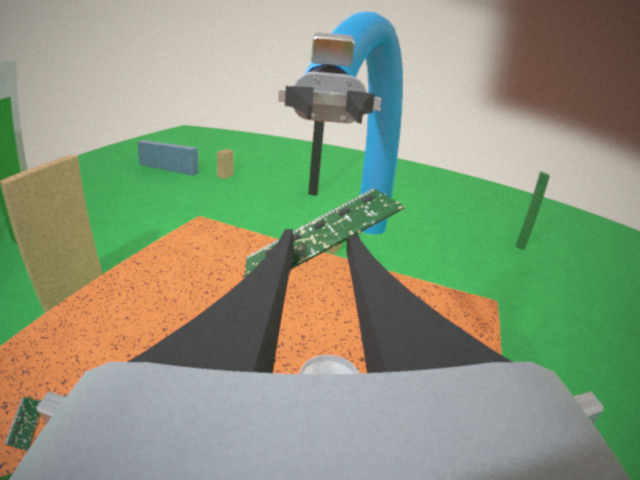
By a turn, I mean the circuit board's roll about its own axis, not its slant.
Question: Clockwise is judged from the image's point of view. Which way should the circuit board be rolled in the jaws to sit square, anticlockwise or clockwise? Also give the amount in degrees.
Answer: Clockwise, 27°
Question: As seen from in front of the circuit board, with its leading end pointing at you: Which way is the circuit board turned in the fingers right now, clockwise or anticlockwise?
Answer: Clockwise
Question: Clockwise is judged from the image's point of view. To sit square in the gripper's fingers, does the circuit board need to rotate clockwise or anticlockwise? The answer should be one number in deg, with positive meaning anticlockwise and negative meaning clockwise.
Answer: -27
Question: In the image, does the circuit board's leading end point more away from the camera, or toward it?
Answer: Away
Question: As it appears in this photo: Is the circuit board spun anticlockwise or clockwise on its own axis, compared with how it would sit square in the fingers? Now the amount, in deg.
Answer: Anticlockwise, 27°
